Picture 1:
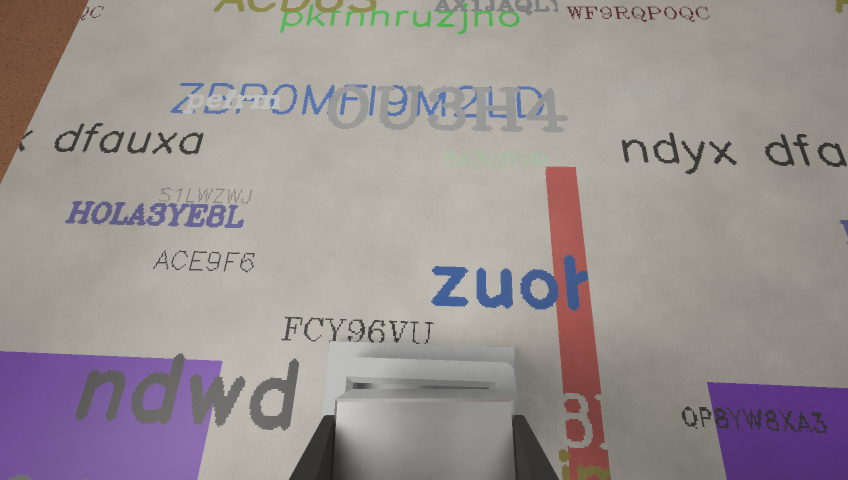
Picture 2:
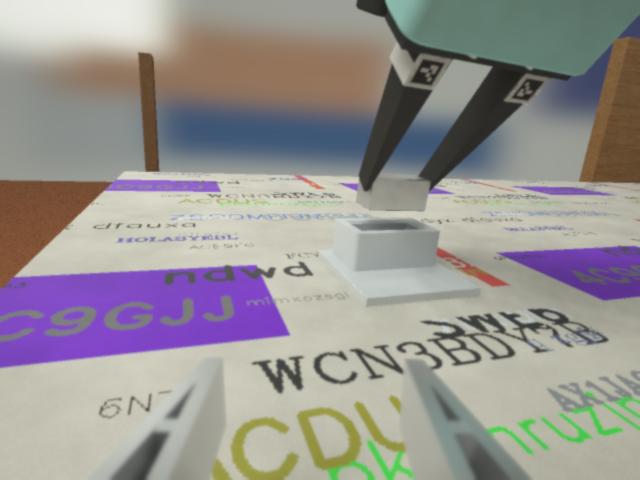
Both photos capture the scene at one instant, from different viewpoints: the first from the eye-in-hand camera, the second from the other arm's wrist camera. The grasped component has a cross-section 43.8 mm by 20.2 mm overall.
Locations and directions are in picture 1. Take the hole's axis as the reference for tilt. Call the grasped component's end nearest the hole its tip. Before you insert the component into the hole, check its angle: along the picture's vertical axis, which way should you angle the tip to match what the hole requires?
Down
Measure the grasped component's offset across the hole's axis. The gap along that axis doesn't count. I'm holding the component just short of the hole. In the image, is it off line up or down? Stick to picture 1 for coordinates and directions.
up
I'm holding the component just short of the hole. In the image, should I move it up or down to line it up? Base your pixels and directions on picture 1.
down
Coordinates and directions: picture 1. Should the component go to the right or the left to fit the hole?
It should go to the left.
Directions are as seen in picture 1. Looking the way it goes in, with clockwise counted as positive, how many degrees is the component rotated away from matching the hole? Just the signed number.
-2
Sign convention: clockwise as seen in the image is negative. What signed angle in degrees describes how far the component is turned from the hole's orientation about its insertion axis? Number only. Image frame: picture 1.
2
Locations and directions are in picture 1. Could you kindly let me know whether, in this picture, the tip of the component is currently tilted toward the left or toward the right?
The tip is tilted toward the left.
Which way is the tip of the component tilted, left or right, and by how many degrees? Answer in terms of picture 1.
Left, 2 degrees
